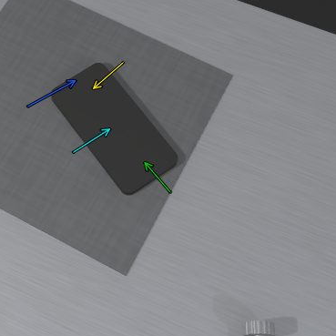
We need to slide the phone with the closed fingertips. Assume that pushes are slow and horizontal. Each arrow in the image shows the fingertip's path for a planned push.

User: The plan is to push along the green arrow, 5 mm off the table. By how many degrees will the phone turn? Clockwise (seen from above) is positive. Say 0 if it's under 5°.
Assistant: 0
